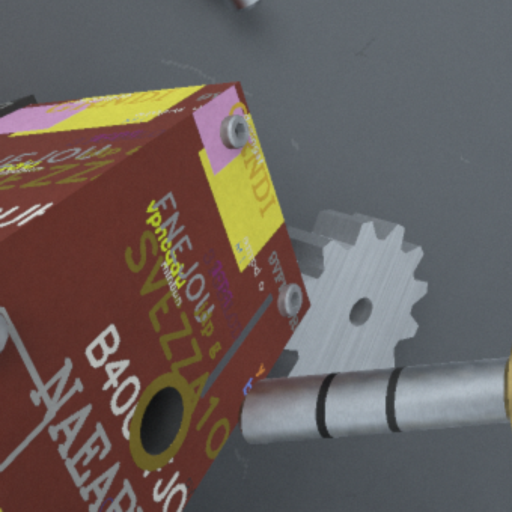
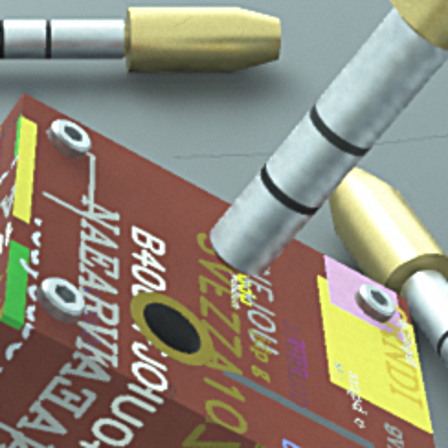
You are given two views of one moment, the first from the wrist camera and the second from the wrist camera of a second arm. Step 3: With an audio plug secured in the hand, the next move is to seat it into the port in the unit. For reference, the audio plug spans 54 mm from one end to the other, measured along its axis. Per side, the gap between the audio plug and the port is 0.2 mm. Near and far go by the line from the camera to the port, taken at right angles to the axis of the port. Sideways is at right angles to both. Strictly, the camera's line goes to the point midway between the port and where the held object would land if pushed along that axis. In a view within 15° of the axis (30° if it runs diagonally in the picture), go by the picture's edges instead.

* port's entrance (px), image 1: [162, 420]
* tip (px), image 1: [250, 411]
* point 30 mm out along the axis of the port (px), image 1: [427, 396]
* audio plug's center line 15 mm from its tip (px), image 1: [383, 400]
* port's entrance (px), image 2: [172, 328]
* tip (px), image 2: [232, 257]
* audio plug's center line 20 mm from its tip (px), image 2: [362, 102]
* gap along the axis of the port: 10.0 mm
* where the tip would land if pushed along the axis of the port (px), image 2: [172, 328]
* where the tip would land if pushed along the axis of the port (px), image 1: [163, 419]
